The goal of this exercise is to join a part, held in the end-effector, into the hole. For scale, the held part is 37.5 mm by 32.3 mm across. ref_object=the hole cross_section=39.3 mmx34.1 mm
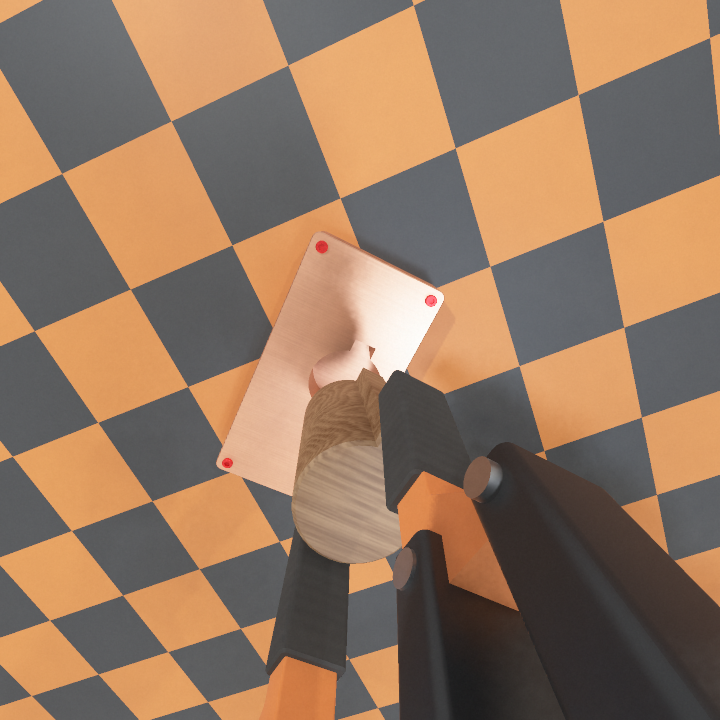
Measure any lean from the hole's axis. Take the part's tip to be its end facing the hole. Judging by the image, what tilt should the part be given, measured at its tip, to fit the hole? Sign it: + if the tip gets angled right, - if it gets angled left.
4°
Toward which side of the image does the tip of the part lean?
Left
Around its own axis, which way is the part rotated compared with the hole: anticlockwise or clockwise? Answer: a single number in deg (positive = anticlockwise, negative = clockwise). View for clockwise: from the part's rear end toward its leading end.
-3
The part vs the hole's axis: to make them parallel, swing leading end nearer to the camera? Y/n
yes
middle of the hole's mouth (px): (345,385)
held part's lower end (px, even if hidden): (346,419)
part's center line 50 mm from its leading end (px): (357,486)
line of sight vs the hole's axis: 23°
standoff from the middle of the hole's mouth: 34 mm
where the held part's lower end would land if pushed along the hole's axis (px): (348,385)
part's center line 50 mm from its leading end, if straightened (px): (341,509)
